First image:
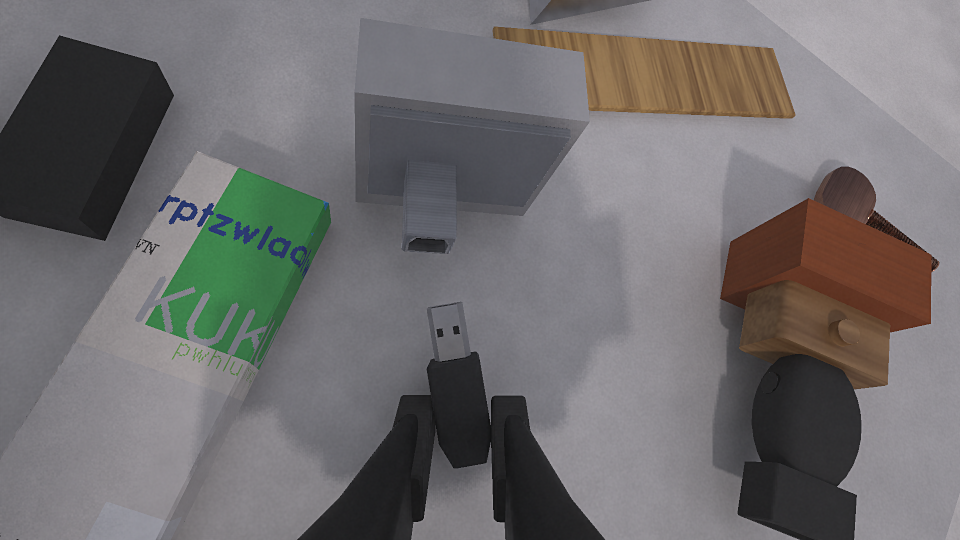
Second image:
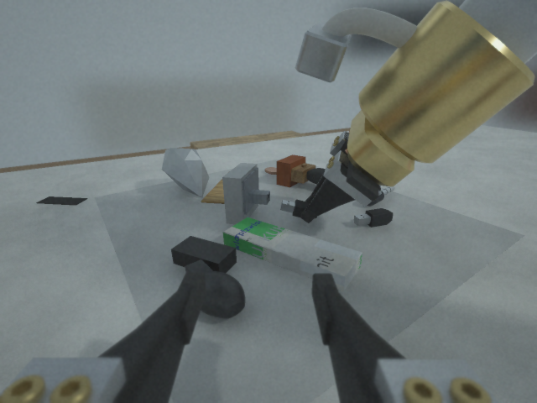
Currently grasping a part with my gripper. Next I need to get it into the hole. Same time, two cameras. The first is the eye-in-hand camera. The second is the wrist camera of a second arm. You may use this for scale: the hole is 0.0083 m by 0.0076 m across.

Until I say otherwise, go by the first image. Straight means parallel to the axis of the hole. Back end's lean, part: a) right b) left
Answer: a
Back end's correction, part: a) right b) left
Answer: b
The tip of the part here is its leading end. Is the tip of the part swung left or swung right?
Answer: It's swung left.
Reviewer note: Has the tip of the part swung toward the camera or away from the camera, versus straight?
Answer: The tip has swung 16° toward the camera.
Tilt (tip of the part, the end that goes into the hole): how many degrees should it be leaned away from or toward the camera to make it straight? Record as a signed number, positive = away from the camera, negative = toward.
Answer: 16°
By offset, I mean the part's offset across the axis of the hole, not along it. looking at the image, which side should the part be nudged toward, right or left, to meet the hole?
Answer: left
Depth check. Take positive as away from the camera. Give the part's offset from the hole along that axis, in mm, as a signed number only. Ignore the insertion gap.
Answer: +8
